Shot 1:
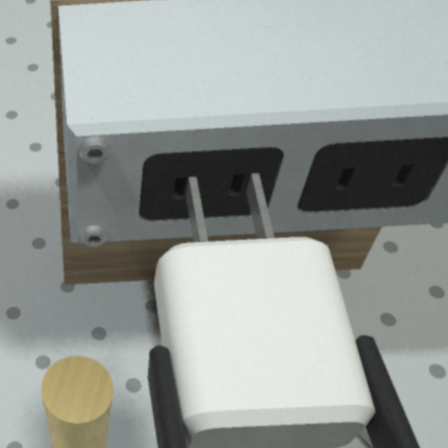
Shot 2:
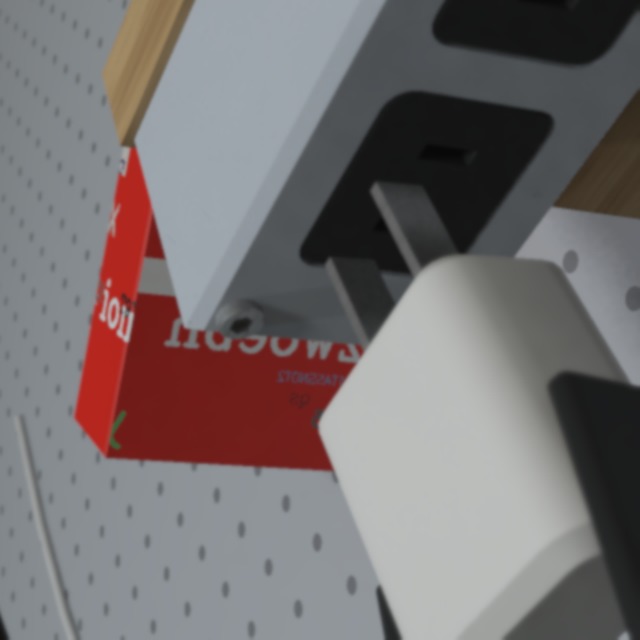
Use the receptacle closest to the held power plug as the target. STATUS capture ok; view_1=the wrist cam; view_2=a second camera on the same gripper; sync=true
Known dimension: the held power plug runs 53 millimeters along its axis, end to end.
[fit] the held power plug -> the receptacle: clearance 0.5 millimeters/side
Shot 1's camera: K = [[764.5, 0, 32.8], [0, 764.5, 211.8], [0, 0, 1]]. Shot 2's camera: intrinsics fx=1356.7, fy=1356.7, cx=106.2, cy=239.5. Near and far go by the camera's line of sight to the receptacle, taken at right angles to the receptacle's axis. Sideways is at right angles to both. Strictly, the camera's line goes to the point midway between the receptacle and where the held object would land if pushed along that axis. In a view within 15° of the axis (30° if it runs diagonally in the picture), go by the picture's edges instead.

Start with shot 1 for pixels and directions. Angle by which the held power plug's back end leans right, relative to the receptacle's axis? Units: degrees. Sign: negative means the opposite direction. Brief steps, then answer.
Tip at (221, 183)
50 mm back along its center line: (269, 418)
If it were straight, that would be at (273, 411)
The difference has a component of 5.6 px left
At about 6.09 px/mm, that's 5.6 / 6.09 = 0.9 mm
Its back end leans asin(0.9 / 50) = 1° that way, so its tip points right
Final answer: -1
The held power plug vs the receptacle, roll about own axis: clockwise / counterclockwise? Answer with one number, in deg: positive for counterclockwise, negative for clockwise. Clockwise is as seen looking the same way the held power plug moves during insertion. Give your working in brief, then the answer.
Across its tip, its midline runs from (187, 185) to (255, 181)
Matched to the receptacle, that would run from (187, 185) to (255, 181)
So it's rolled about 0°
Final answer: 0
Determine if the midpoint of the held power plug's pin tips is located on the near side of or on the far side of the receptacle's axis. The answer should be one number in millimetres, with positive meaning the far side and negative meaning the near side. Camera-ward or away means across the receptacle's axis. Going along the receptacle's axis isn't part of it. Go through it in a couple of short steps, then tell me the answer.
Shot 1: tip at (221, 183), receptacle at (208, 186)
Shot 2: tip at (371, 224), receptacle at (423, 192)
Let g be the gap along the axis, d the offset away from shot 1's camera, and s the offset to the right in shot 1
s ≈ 2.9 mm
In shot 1 it looks -0.1 mm out along the axis: 0.79 g + 0.62 d - 0.01 s = -0.1
In shot 2 it looks -7.1 mm across the axis (right is positive): 0.87 d + 0.5 s = -7.1
Solving: g = 7.6 mm, d = -9.8 mm
Final answer: -9.8
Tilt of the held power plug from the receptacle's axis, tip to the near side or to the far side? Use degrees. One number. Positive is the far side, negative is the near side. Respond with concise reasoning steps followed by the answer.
If it were straight, the held power plug would be seen about 52° from end-on
It's seen about 56° from end-on
Its back end leans 56 - 52 = 4° to the far side, so its tip points to the near side
Final answer: -4
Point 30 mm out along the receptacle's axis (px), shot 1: (232, 301)
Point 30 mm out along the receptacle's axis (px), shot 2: (510, 377)
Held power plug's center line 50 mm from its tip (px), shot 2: (555, 595)
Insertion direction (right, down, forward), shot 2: [-0.16, -0.71, 0.68]
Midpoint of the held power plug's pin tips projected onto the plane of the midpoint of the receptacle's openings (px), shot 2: (353, 180)
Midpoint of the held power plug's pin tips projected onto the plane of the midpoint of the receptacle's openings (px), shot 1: (215, 155)
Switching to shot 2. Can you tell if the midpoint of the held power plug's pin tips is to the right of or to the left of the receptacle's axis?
Left
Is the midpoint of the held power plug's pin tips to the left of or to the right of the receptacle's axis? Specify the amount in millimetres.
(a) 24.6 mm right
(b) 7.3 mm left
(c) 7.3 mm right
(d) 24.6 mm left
b
